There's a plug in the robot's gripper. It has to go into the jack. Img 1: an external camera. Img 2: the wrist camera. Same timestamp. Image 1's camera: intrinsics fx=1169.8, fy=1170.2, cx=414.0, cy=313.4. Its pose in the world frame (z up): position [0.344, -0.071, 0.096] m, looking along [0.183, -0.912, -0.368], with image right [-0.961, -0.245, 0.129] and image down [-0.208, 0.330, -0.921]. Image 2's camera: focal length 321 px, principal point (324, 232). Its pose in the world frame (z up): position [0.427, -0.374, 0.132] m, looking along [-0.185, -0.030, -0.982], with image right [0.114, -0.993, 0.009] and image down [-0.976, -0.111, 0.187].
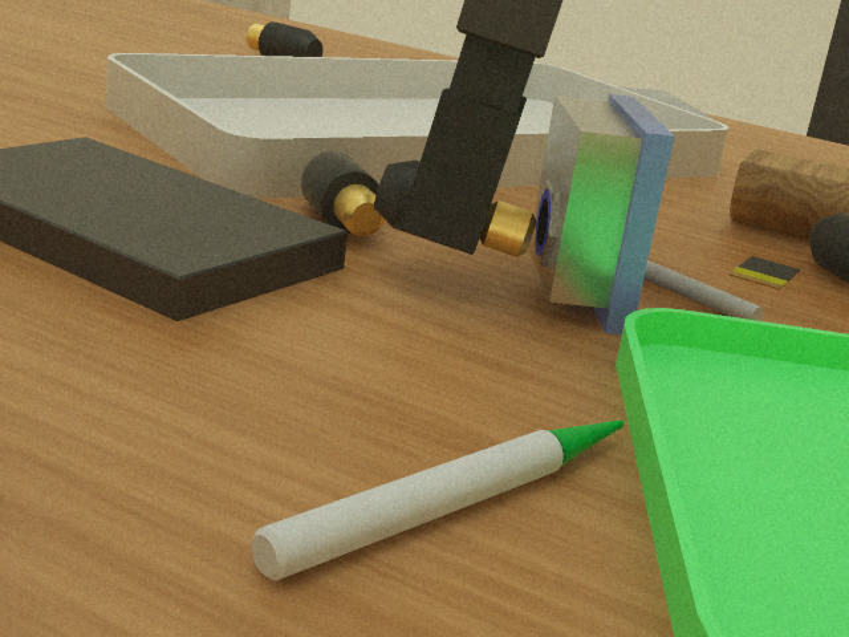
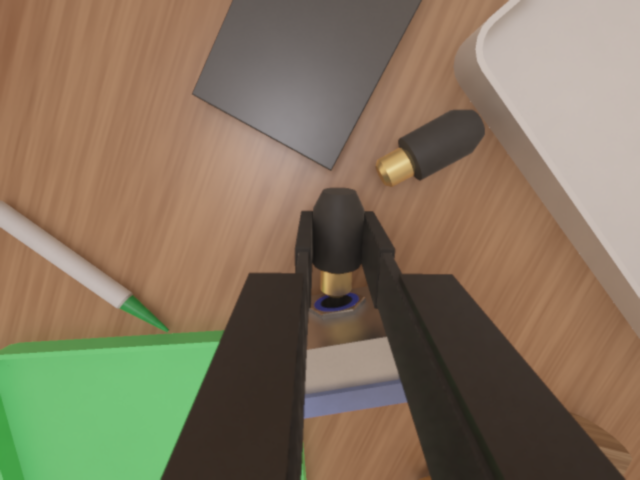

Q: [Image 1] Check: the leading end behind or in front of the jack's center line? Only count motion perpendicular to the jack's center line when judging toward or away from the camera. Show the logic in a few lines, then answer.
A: Image 1: leading end at (531, 236), jack at (542, 222)
Image 2: leading end at (335, 291), jack at (336, 301)
Let g be the gap along the axis, d the offset away from image 1's camera, and s the offset downward in image 1
s ≈ 4.3 mm
In image 1 it looks 2.7 mm out along the axis: 0.98 g + 0.18 d = 2.7
In image 2 it looks 0.4 mm across the axis (right is positive): 0.96 d - 0.27 s = 0.4
Solving: g = 2.5 mm, d = 1.6 mm
Final answer: behind
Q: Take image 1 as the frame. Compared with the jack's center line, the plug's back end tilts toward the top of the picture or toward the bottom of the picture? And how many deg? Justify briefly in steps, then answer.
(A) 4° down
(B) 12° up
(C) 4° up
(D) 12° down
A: Leading end at (531, 236)
30 mm back along its center line: (430, 202)
If it were straight, that would be at (425, 224)
The difference has a component of 22.6 px toward the top of the picture
At about 3.59 px/mm, that's 22.6 / 3.59 = 6.3 mm
Its back end leans asin(6.3 / 30) = 12° that way, so its leading end points toward the bottom of the picture
Final answer: B
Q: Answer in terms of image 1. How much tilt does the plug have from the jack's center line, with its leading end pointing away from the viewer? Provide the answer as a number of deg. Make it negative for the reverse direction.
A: -8
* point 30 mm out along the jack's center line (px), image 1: (436, 210)
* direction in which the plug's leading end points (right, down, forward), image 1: [0.95, 0.32, -0.03]
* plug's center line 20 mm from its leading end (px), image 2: (337, 249)
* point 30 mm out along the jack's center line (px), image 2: (324, 232)
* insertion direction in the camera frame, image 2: [0.17, 0.97, 0.19]
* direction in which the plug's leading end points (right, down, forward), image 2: [-0.02, 0.94, 0.35]
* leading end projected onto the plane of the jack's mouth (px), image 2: (336, 296)
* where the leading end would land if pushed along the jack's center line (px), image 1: (539, 237)
